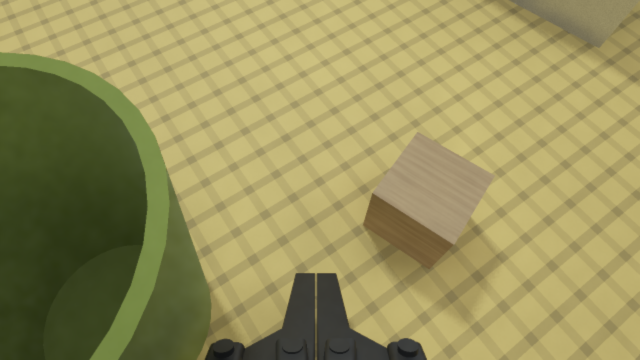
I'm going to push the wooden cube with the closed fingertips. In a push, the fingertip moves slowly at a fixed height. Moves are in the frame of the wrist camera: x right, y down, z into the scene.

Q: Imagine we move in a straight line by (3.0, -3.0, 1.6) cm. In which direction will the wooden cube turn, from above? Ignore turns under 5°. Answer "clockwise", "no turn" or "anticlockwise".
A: clockwise

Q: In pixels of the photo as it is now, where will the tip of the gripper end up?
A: (400, 198)
